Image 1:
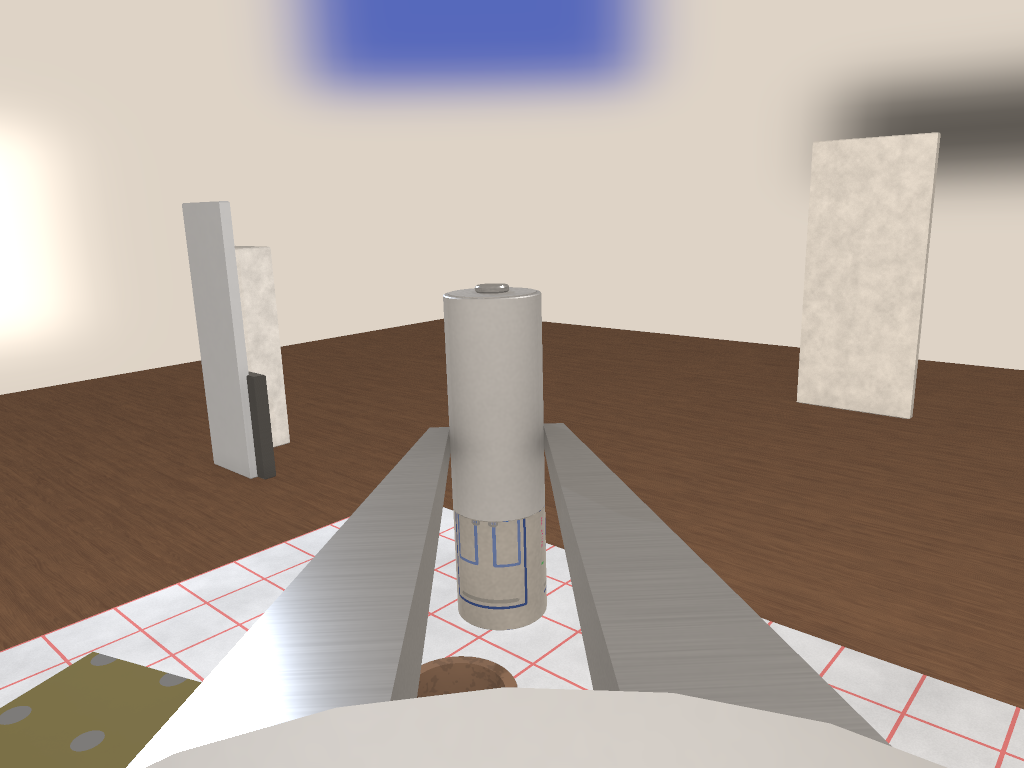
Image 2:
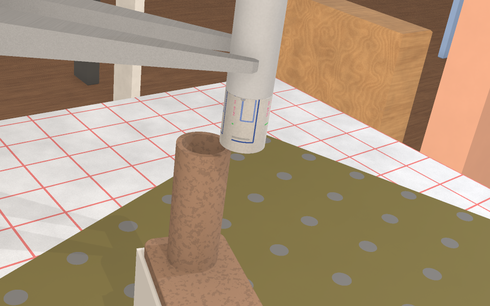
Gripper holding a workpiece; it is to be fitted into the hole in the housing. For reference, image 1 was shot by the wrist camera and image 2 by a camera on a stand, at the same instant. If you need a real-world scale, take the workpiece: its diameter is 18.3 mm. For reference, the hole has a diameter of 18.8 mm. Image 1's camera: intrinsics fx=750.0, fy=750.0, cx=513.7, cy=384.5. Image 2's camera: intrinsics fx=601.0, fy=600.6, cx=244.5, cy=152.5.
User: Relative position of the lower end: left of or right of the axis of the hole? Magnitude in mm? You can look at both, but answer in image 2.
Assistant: right, 15 mm

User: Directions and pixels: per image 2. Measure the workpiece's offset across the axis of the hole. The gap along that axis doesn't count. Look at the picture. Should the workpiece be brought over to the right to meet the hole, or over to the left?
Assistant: left

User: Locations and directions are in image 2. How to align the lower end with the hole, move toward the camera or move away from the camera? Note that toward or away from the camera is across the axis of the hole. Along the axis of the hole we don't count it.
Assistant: away
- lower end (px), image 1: [502, 607]
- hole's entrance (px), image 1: [455, 692]
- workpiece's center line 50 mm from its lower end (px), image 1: [494, 370]
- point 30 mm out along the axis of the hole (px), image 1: [447, 544]
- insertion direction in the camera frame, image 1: [0.03, 0.97, 0.23]
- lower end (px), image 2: [242, 143]
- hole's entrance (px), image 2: [204, 143]
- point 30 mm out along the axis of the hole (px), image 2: [211, 77]
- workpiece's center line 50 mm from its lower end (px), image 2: [258, 21]
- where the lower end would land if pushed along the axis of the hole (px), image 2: [239, 160]
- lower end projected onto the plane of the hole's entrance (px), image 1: [503, 640]

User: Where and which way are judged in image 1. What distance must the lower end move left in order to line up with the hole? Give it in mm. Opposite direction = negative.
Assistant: 10
